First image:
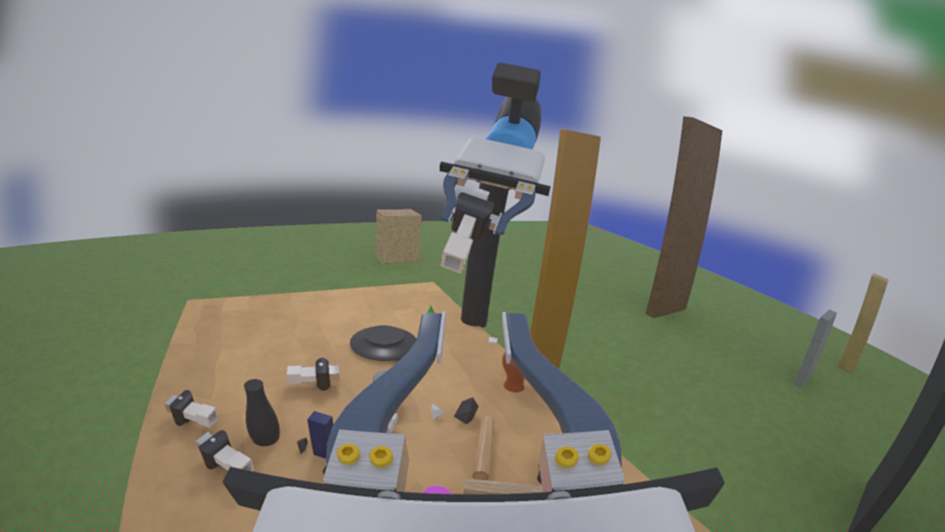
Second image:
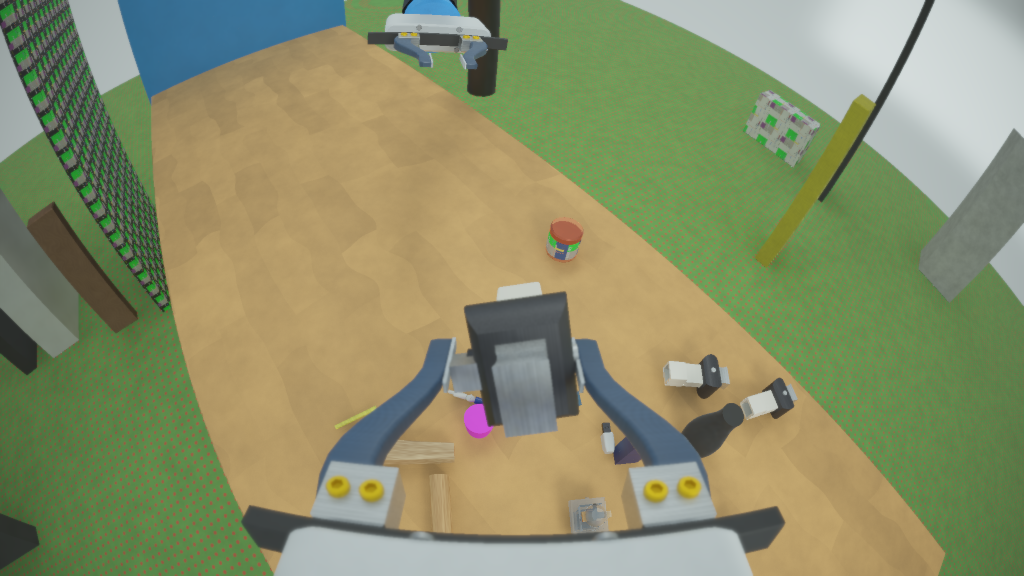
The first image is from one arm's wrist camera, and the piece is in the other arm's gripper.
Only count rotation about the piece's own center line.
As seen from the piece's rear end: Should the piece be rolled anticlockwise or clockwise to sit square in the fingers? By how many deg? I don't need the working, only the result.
Clockwise, 9 degrees
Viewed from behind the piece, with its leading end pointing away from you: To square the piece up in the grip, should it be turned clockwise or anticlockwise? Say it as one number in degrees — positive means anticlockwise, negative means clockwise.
-9
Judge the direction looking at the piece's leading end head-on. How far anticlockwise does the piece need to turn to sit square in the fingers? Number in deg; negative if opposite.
9
